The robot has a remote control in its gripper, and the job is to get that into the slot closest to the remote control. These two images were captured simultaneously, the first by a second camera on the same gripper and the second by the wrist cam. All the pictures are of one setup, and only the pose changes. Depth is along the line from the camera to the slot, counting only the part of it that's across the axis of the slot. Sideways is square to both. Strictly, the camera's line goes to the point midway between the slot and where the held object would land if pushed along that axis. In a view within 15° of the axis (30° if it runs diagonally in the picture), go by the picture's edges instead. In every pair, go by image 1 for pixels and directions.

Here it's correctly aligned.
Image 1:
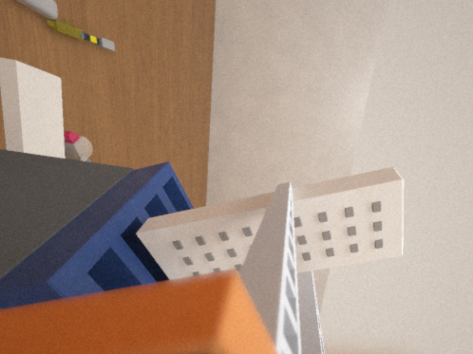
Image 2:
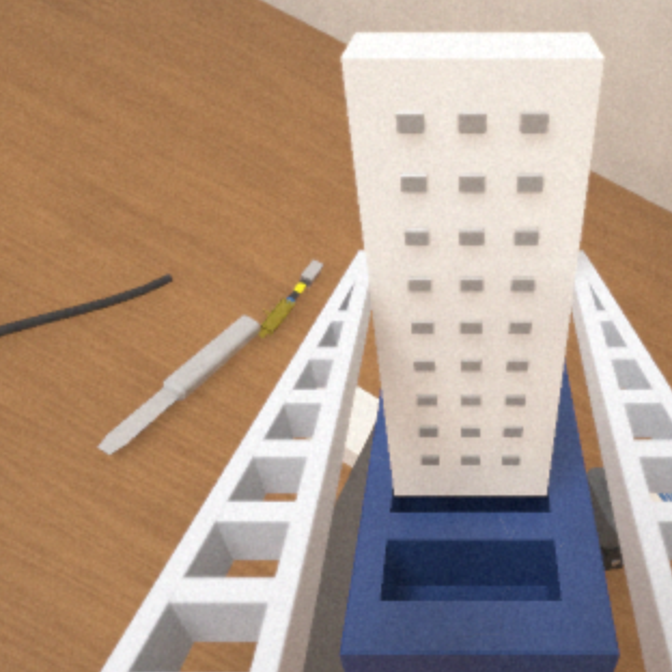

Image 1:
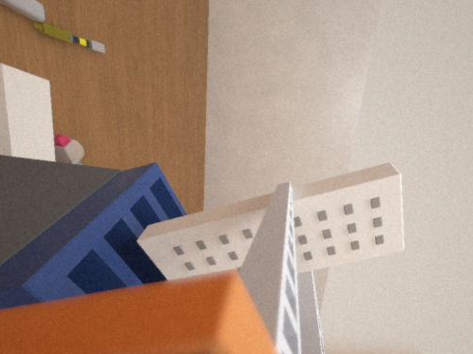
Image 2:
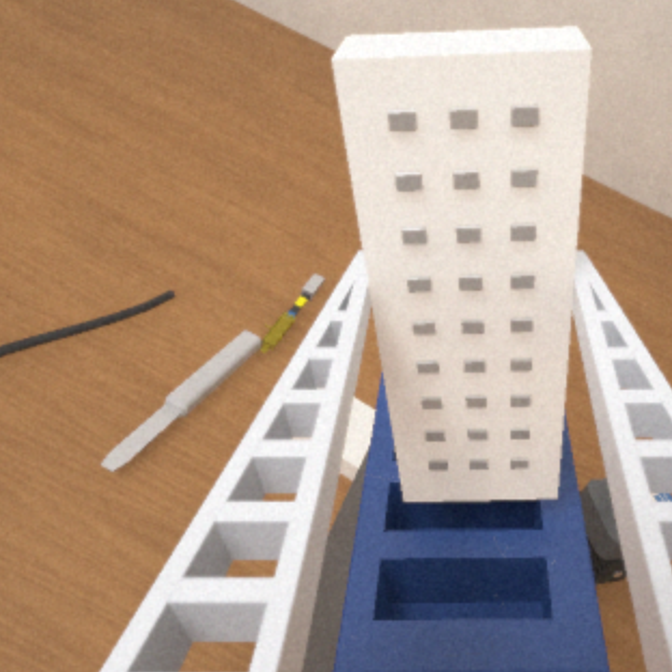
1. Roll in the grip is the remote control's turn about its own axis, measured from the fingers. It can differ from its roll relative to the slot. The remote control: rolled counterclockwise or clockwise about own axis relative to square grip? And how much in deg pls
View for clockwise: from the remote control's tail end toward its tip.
0.0°
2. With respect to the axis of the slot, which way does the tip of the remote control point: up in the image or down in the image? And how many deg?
Down, 1.6°
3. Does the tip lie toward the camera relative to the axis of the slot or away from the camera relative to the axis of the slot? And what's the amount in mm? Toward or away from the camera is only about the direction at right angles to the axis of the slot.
Away, 3 mm
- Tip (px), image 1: (165, 263)

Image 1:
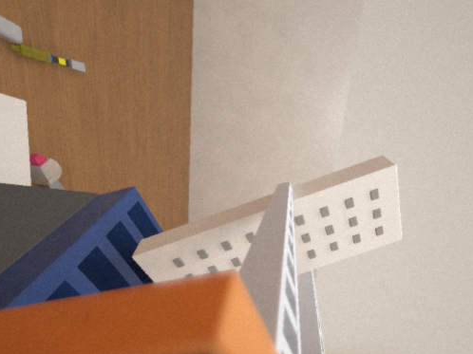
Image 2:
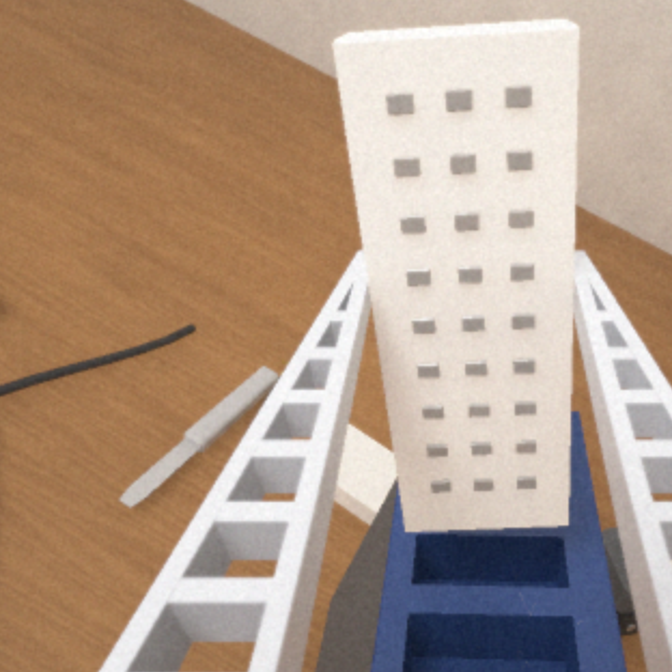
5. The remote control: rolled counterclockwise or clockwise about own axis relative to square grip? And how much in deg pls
Clockwise, 0.2°
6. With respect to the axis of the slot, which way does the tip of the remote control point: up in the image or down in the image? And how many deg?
Down, 6.6°
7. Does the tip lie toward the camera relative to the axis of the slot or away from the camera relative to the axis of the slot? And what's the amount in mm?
Toward, 4 mm
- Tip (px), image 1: (161, 279)

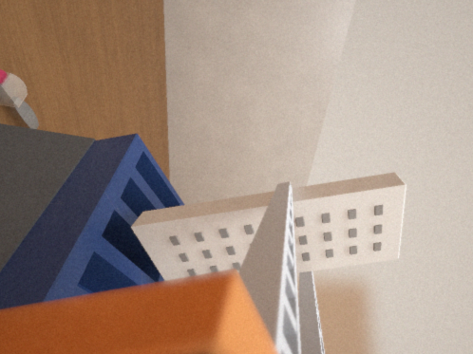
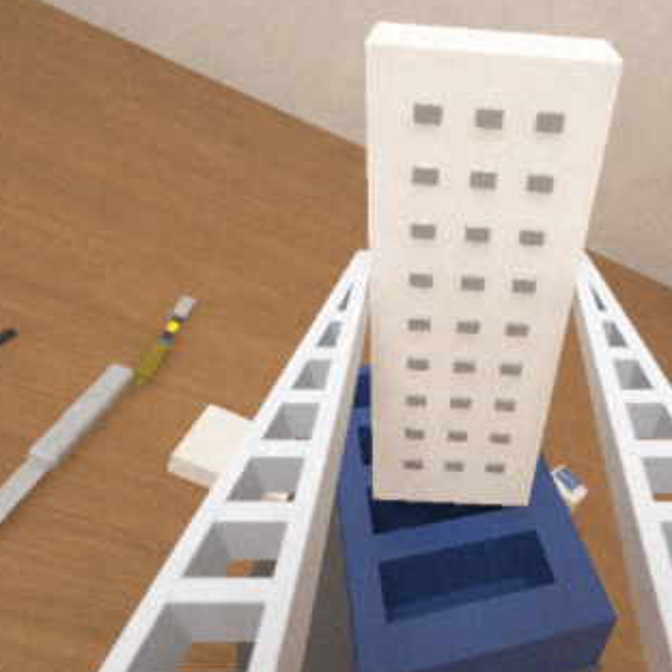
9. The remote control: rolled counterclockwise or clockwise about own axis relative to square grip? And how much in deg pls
Counterclockwise, 0.1°
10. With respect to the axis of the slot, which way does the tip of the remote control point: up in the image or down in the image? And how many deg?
0.0°
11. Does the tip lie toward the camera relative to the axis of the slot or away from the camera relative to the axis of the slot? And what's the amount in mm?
Toward, 3 mm
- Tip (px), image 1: (156, 253)

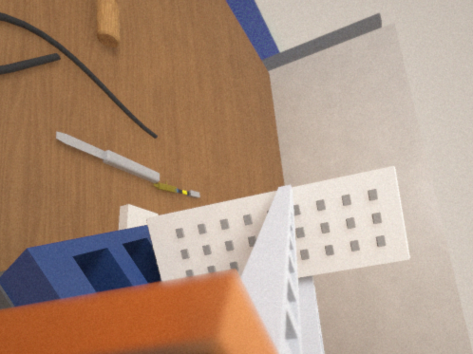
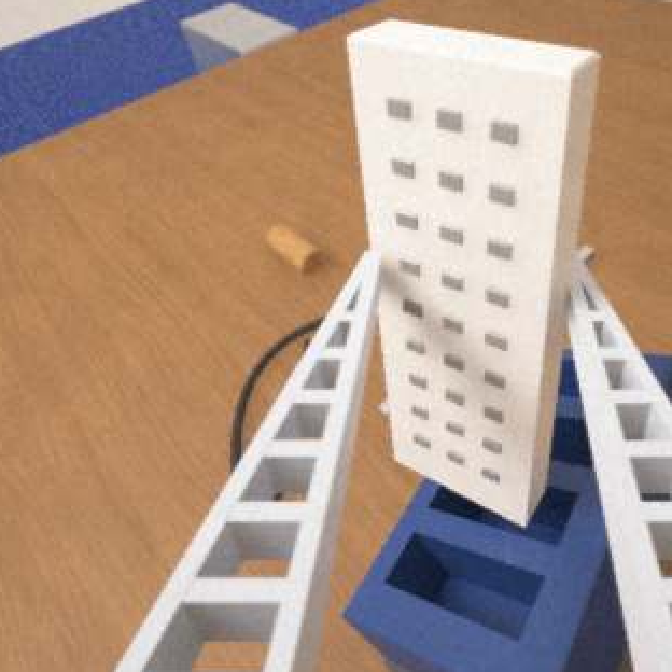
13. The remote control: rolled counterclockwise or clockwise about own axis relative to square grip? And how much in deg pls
Clockwise, 30.0°
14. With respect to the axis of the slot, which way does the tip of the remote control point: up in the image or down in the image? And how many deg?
Up, 24.7°
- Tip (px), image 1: (162, 256)

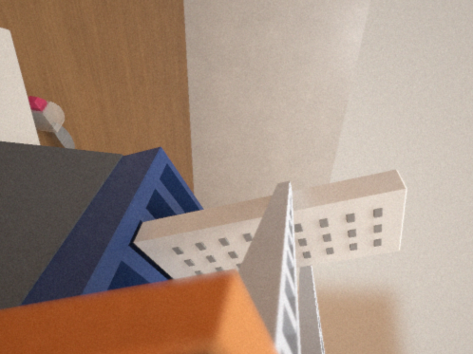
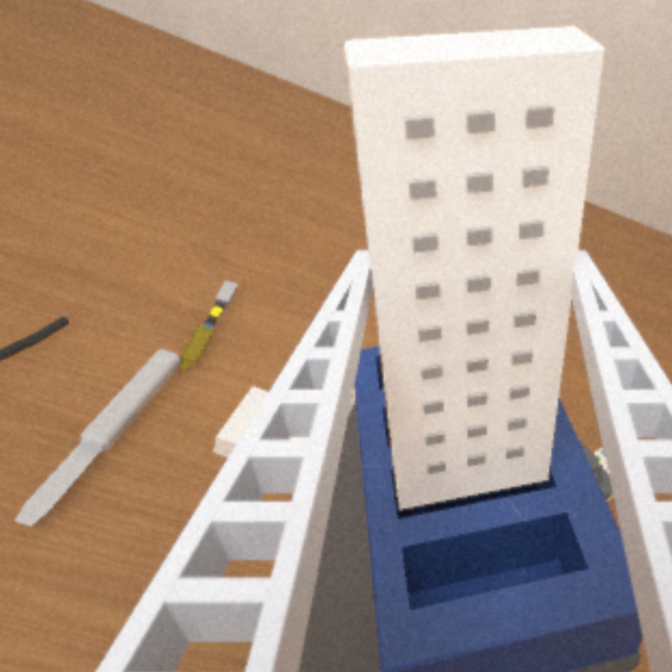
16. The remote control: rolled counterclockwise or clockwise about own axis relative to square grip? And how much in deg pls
Counterclockwise, 12.6°
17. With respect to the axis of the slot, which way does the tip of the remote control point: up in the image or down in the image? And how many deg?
0.0°
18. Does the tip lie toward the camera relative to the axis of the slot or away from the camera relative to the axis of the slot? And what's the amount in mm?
0 mm
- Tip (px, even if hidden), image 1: (163, 257)
